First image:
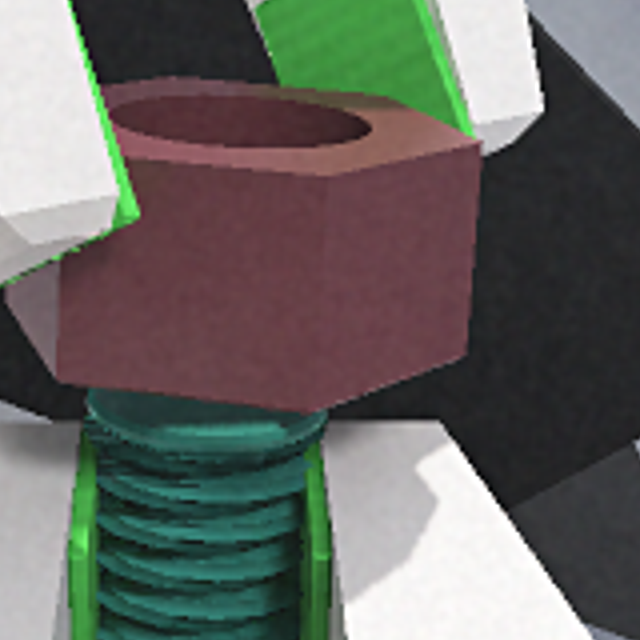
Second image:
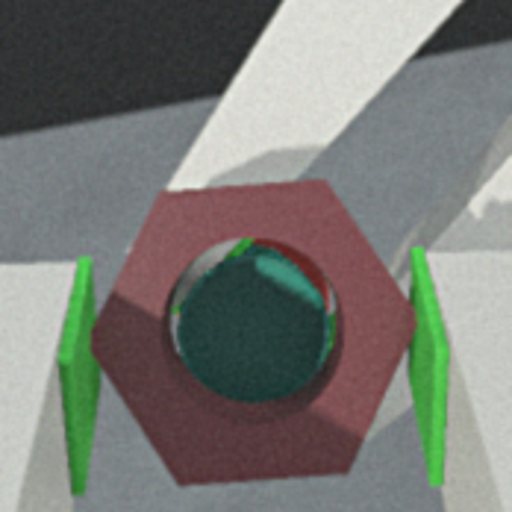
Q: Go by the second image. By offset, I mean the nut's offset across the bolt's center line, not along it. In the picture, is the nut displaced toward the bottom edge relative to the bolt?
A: No

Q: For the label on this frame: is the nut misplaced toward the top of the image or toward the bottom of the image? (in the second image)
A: Top
